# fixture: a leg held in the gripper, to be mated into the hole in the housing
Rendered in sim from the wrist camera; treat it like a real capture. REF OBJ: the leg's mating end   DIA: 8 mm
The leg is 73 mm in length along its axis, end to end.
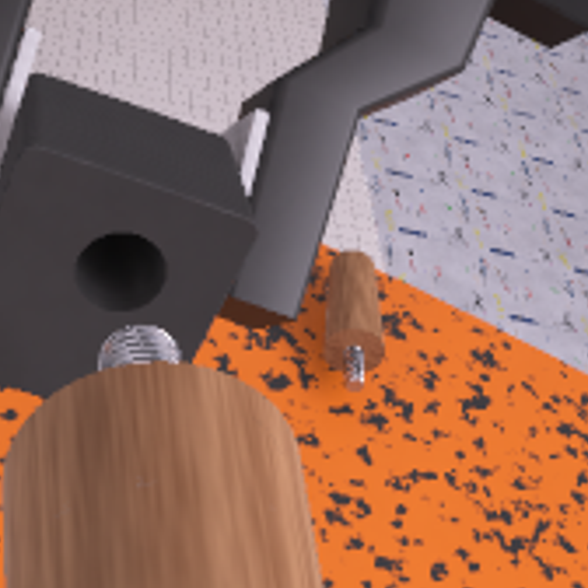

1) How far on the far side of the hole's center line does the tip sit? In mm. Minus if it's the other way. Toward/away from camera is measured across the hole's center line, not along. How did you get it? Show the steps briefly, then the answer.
Tip at (138, 356), hole at (120, 272)
Gap along the axis ≈ 10.4 mm
Pushed straight in, it lands at (132, 300)
Its miss has a component of 29.1 px farther from the camera
Scale that way ≈ 8.33 px/mm
Offset = 29.1 / 8.33 = 3.5 mm
So: 3.5
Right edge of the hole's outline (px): (166, 268)
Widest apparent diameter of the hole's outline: 92 px
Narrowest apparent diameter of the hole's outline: 79 px
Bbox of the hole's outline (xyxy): [74, 232, 166, 312]
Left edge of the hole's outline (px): (74, 277)
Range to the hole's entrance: 11.8 cm
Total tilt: 0°
